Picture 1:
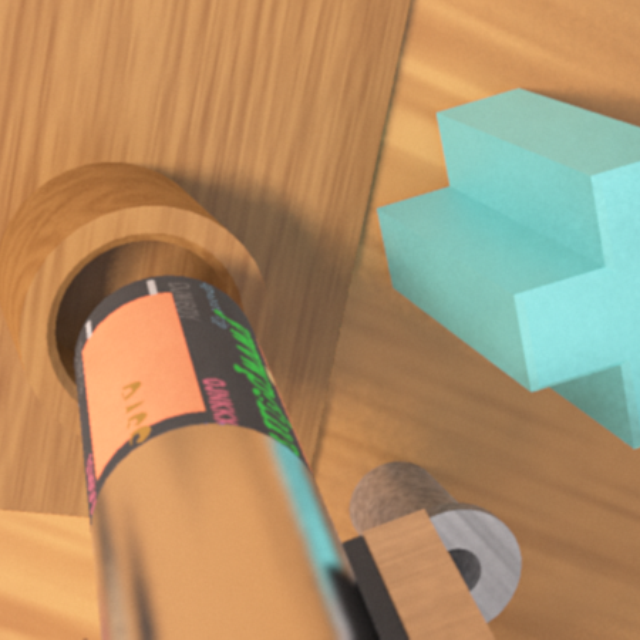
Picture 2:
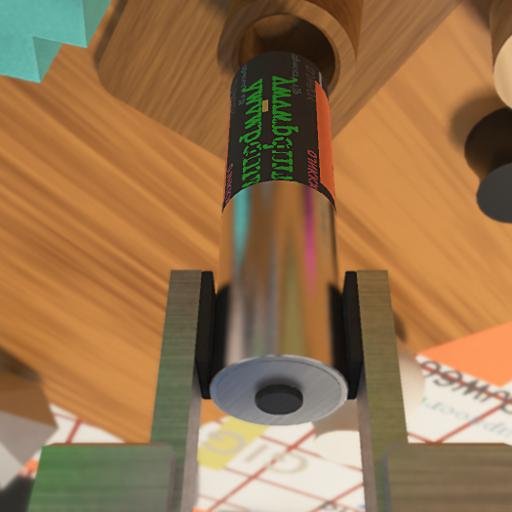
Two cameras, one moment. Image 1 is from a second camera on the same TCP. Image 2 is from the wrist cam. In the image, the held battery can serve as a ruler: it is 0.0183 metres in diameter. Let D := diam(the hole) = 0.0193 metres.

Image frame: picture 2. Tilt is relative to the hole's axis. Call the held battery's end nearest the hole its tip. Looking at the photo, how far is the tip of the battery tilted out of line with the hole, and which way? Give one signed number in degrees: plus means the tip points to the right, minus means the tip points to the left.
-8°
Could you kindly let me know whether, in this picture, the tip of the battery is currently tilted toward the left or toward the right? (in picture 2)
The tip is tilted toward the left.
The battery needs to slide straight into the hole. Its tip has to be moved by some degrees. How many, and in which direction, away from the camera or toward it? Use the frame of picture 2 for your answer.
2 degrees, toward the camera.
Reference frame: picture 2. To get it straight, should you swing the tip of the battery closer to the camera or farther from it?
closer
